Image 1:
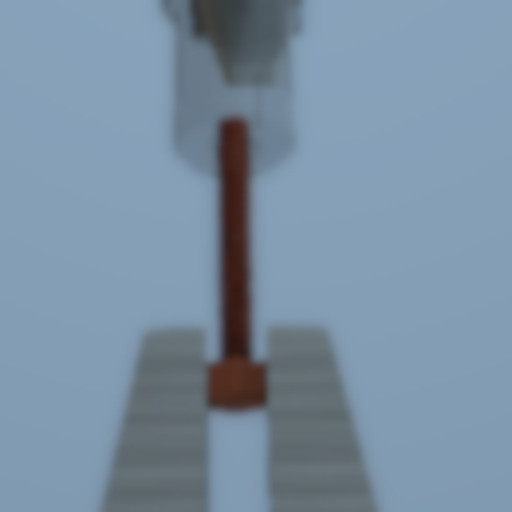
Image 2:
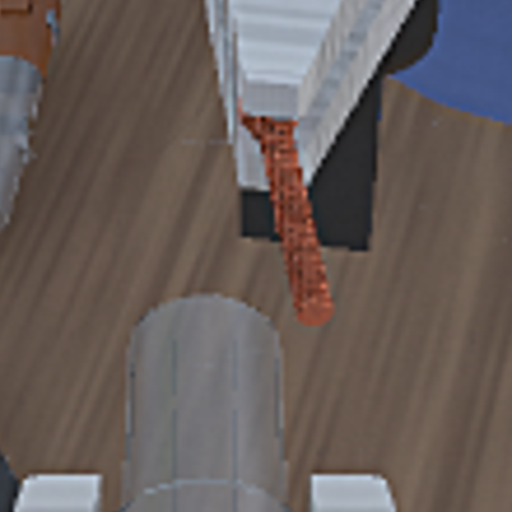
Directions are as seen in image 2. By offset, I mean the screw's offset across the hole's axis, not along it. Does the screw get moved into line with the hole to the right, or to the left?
left

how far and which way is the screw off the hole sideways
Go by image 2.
8.4 mm right

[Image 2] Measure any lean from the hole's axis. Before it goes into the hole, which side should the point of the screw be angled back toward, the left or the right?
It should be angled back toward the left.

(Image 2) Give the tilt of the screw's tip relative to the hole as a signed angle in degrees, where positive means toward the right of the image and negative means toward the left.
+7°

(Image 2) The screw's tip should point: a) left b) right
a
